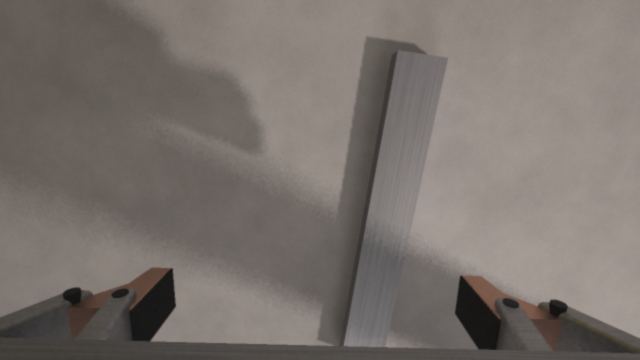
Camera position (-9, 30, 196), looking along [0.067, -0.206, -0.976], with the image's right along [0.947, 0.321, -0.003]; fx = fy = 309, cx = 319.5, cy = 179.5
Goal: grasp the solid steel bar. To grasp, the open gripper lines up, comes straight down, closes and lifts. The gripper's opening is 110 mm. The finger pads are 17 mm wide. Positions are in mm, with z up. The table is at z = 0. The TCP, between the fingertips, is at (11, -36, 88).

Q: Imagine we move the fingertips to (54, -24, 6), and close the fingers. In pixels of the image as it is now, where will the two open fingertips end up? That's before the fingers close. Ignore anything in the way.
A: (301, 221) and (469, 225)

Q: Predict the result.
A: It's held firmly, and lifts cleanly.
